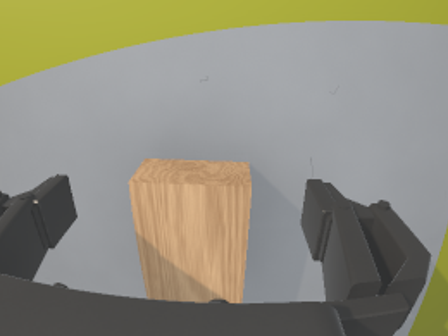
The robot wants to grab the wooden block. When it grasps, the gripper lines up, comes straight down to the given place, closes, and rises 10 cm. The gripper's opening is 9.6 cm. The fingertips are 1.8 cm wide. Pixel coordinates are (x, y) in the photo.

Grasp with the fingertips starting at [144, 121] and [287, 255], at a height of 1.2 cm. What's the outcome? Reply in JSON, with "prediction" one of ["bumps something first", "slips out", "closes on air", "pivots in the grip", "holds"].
{"prediction": "slips out"}
